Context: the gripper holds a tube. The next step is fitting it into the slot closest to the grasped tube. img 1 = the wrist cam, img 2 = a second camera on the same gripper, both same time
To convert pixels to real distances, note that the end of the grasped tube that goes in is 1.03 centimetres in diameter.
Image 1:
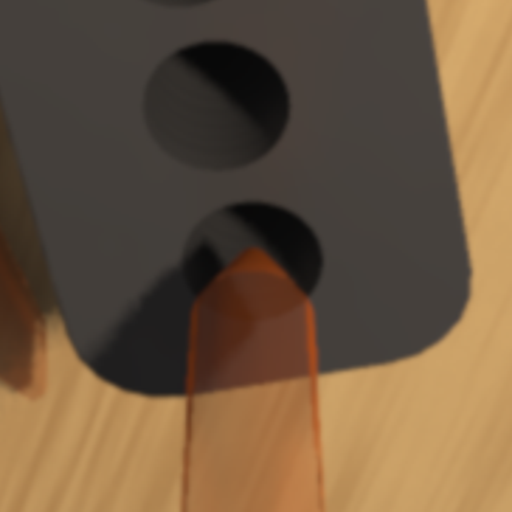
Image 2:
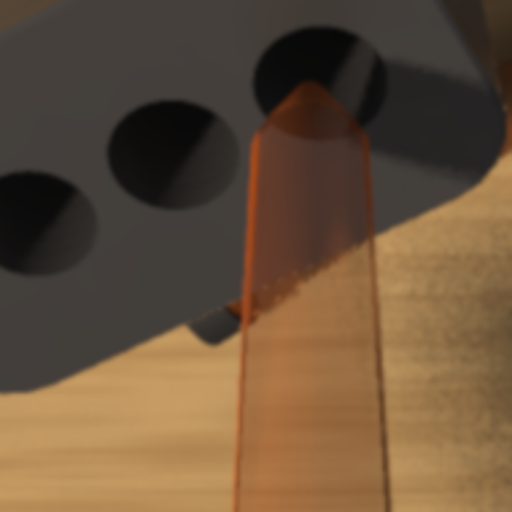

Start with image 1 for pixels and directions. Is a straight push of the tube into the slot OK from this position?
No. Shift the tube 1.0 mm further from the camera. Then push it straight in.
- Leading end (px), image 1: (252, 259)
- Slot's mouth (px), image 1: (252, 262)
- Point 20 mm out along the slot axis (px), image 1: (252, 408)
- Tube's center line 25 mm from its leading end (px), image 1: (252, 451)
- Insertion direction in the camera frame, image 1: [-0.01, -0.40, 0.92]
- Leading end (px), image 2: (310, 93)
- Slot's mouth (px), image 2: (320, 84)
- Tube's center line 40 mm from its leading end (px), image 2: (311, 424)
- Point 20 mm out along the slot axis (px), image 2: (322, 222)
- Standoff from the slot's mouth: 1.1 mm
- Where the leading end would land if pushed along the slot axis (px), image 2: (310, 86)
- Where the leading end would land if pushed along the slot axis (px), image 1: (252, 252)
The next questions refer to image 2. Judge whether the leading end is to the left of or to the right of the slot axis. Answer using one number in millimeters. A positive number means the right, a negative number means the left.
-0.9
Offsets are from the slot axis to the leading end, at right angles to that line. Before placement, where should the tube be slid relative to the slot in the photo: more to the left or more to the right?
It should be slid more to the right.
